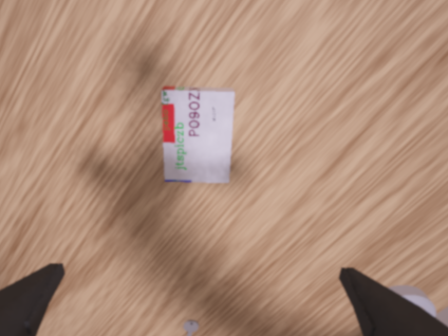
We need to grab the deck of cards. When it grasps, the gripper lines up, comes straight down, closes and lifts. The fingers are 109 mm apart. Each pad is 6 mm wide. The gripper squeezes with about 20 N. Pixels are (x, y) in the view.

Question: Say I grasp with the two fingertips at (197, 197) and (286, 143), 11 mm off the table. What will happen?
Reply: A finger catches its edge, and pushes it aside.
